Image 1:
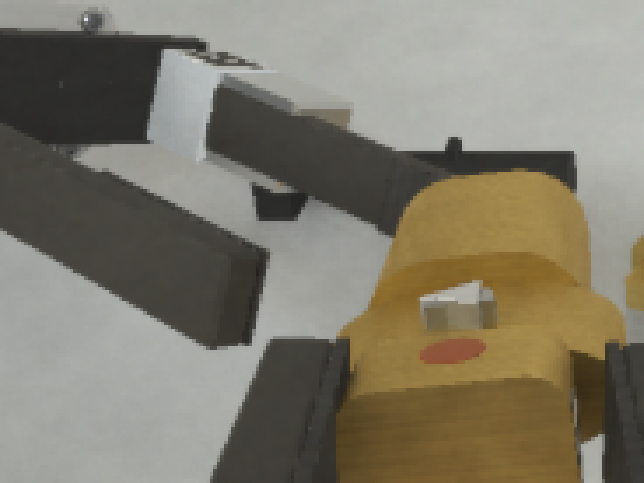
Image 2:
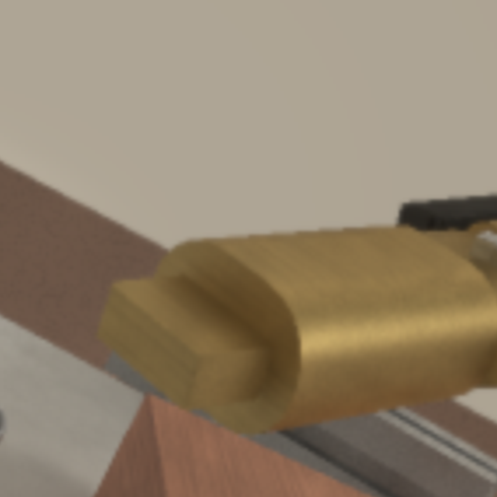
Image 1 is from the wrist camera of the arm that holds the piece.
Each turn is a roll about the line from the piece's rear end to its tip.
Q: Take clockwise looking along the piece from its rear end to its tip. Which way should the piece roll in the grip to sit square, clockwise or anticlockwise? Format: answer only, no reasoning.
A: Clockwise
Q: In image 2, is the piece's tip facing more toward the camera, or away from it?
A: Toward
